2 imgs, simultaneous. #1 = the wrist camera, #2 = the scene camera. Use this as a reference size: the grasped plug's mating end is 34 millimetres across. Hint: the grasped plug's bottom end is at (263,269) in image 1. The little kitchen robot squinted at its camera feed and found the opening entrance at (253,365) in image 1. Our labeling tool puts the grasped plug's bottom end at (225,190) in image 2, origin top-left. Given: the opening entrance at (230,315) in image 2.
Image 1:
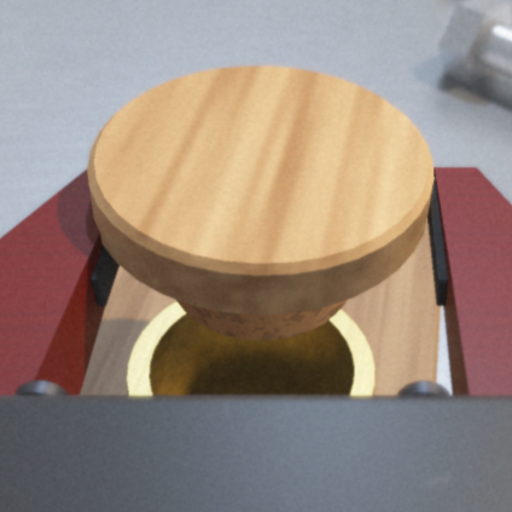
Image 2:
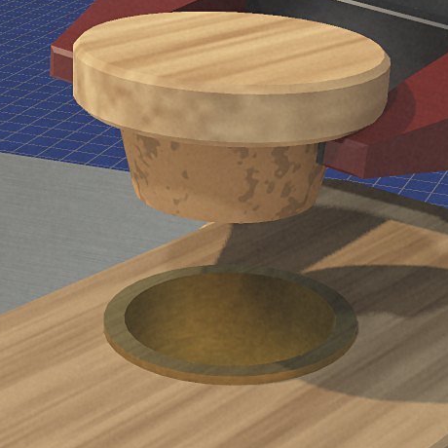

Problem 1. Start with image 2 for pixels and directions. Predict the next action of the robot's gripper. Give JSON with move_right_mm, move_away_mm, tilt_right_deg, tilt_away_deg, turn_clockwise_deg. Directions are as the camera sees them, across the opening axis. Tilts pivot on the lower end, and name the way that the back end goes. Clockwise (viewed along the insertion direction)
{"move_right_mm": 1.0, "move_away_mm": -0.4, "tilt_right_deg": -2, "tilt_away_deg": -1, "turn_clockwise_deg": 0}
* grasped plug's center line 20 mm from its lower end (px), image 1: (264,167)
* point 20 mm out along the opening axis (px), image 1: (256,278)
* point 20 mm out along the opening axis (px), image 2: (231,202)
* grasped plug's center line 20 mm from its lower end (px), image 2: (231,64)
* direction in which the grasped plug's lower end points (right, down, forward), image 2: [-0.05, 0.90, 0.44]
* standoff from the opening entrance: 21.8 mm
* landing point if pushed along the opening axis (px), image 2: (224,314)
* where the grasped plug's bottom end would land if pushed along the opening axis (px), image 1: (259,364)
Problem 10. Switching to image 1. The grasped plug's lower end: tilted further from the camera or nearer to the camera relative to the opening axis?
further
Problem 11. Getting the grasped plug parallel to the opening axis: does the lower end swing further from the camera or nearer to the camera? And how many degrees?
nearer, 2°
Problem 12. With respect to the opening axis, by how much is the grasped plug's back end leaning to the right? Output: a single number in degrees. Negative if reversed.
-1
